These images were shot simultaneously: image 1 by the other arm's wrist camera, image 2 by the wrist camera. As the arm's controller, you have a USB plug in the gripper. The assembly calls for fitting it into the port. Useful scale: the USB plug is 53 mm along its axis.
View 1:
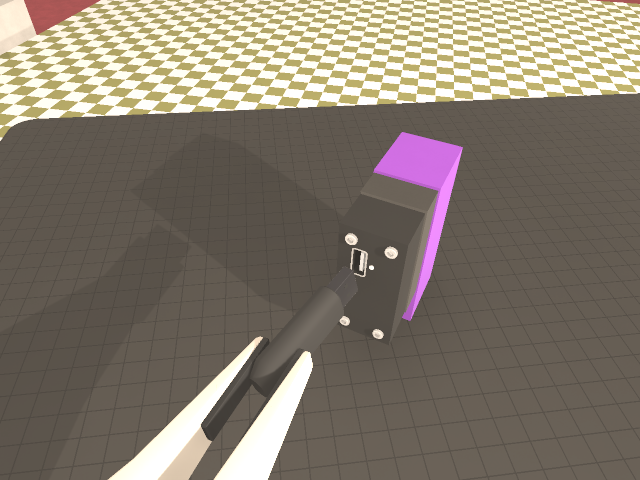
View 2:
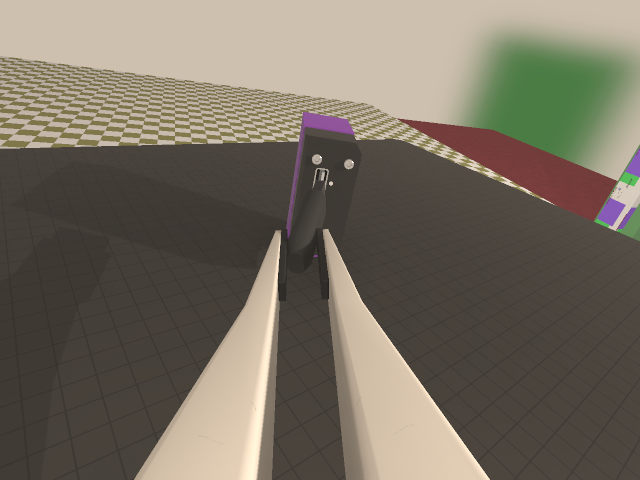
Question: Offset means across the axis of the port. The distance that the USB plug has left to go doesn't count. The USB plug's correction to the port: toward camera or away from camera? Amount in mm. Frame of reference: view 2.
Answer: Toward camera, 2.1 mm.

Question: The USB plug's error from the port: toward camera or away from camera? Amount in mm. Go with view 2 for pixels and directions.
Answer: Away from camera, 2.1 mm.

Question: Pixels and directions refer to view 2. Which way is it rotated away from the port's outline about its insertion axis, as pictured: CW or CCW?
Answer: CCW

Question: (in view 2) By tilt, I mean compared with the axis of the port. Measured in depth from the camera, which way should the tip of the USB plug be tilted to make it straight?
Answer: Away from the camera

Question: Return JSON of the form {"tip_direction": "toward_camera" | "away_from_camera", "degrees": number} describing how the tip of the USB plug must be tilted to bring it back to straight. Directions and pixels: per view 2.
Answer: {"tip_direction": "away_from_camera", "degrees": 7}

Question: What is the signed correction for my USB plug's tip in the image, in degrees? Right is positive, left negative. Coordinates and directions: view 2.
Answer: -14°

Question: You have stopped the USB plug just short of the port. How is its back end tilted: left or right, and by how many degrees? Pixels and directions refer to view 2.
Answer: Left, 14°
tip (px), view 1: (351, 278)
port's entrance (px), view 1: (358, 262)
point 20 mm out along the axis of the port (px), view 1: (337, 297)
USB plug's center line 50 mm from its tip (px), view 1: (264, 380)
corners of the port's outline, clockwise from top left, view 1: (353, 248), (366, 253), (363, 276), (351, 271)
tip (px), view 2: (320, 191)
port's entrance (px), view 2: (320, 181)
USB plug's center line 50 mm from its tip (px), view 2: (297, 257)
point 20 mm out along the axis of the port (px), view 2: (322, 197)
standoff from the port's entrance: 0.69 cm
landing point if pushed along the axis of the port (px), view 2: (319, 185)
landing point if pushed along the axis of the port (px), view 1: (358, 266)
